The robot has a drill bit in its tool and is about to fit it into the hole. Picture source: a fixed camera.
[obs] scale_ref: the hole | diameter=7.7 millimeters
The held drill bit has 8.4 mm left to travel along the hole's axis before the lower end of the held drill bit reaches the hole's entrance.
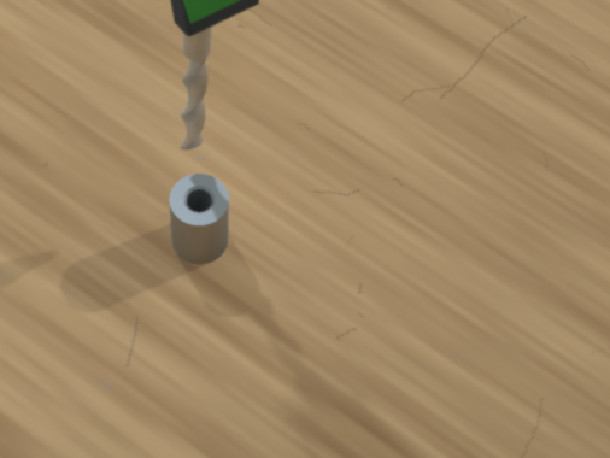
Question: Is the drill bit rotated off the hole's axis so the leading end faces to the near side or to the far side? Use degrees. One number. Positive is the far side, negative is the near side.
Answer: 0
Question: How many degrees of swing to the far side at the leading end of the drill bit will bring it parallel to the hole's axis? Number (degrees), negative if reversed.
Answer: 0
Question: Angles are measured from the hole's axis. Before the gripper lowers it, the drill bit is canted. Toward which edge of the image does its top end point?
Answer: Right
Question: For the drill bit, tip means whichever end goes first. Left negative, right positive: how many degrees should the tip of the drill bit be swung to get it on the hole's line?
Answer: 2°
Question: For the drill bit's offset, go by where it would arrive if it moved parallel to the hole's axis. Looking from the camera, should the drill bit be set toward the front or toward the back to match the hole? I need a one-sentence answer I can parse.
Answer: It should be set toward the front.
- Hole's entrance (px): (199, 199)
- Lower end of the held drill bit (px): (191, 144)
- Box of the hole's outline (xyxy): [186, 188, 212, 210]
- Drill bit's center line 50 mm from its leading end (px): (196, 47)
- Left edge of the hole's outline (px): (186, 199)
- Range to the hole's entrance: 44.6 cm
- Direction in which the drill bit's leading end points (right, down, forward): [-0.04, 0.45, 0.89]
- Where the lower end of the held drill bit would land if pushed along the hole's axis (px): (191, 158)
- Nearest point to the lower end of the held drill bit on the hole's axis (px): (199, 185)
